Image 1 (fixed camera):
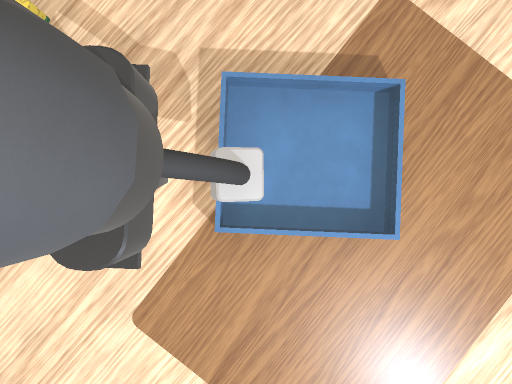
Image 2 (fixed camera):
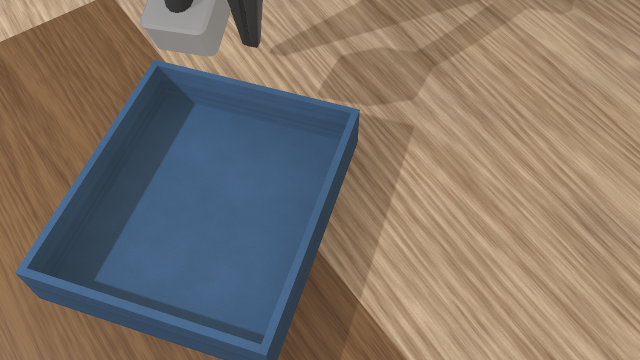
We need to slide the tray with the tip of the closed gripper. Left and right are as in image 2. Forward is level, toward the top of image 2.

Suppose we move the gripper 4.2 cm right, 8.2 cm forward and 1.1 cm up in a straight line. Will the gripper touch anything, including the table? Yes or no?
No
